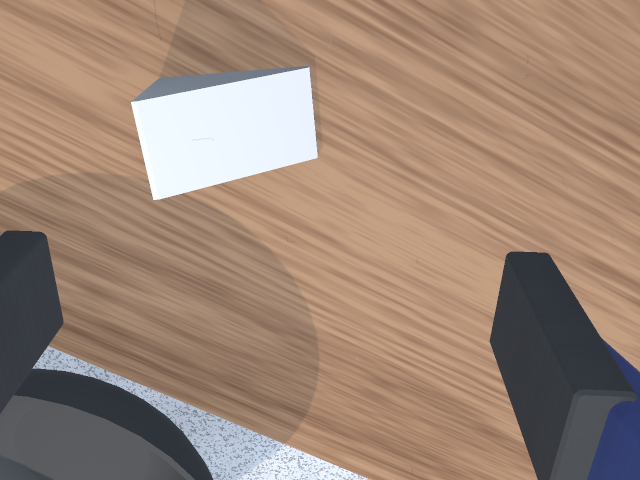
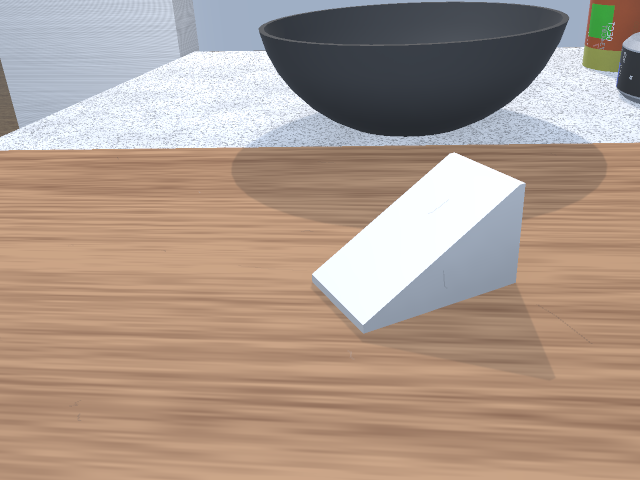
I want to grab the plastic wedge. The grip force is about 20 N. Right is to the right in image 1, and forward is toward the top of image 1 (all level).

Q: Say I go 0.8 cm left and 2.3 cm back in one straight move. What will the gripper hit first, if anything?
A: Nothing
